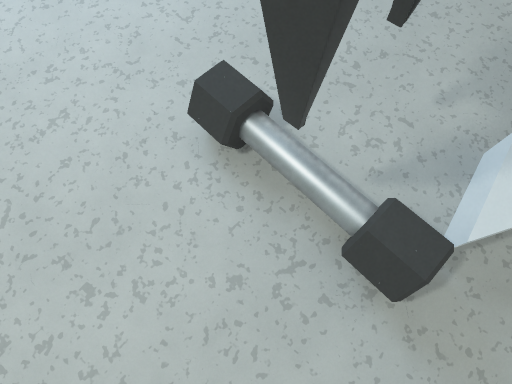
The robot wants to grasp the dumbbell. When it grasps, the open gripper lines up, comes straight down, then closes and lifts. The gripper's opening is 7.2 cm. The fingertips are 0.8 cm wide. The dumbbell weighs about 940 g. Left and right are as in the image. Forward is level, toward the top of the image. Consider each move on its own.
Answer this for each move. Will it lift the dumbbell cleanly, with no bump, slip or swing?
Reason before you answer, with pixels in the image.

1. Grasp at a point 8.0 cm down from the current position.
Open fingertips: (284, 192) and (349, 122)
Their height above the table: 1.8 cm
Way in: clear.
The fingers overlap it by 1.6 cm from their tips.
Width at the pads: 2.3 cm
Once gripped, the pads press on it head-on.
Weight: about 940 g
Center of mass: (304, 169), 0.1 cm horizontally from the middle of where it's gripped
The pads can hold that.
Answer: Yes

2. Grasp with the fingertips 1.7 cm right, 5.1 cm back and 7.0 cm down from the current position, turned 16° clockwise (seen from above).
Open fingertips: (307, 256) and (403, 193)
Their height above the table: 2.8 cm
Way in: clear.
The fingers overlap it by 1.7 cm from their tips.
They meet a corner or a slope.
That's too steep for friction to hold.
Answer: No

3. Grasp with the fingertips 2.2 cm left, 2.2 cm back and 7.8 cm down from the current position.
Open fingertips: (250, 225) and (321, 149)
Their height above the table: 2.0 cm
Way in: clear.
The fingers overlap it by 1.5 cm from their tips.
Width at the pads: 2.3 cm
Once gripped, the pads press on it head-on.
Weight: about 940 g
Center of mass: (304, 169), 0.2 cm horizontally from the middle of where it's gripped
The pads can hold that.
Answer: Yes
